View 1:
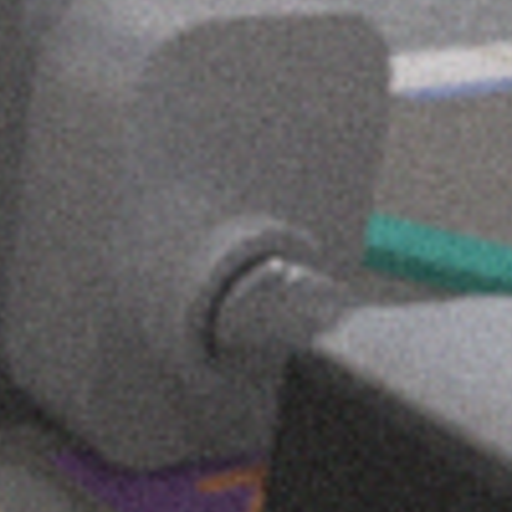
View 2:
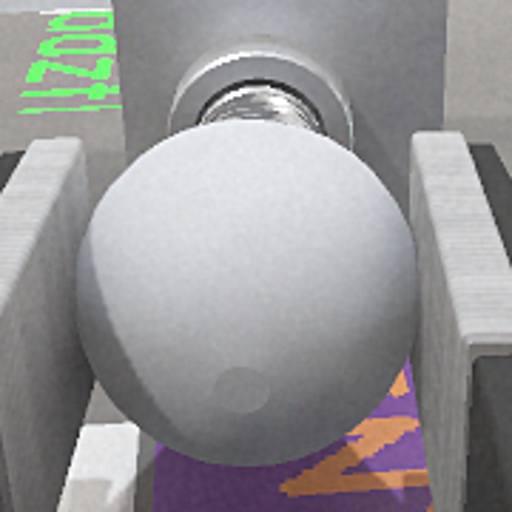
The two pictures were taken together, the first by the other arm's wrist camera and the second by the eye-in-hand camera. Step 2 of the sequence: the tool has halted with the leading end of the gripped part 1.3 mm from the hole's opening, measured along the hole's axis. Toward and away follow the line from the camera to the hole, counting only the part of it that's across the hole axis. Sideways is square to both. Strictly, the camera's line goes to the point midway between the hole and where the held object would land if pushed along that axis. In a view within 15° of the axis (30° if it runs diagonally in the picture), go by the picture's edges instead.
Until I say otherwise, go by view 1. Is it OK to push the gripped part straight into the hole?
Yes. It's lined up and straight, so guide it straight in.
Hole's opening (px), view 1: (257, 316)
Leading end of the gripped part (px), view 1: (264, 318)
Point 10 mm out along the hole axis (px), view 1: (312, 348)
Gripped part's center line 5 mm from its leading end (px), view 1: (291, 334)
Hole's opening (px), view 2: (259, 142)
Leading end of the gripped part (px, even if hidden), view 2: (259, 144)
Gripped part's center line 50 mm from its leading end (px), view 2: (244, 362)
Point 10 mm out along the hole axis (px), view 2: (257, 174)
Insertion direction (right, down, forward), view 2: [-0.01, -0.43, 0.90]
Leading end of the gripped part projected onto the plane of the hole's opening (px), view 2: (259, 140)
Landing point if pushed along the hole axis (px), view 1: (258, 314)
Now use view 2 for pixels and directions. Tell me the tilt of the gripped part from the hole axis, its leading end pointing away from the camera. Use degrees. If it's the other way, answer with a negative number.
0
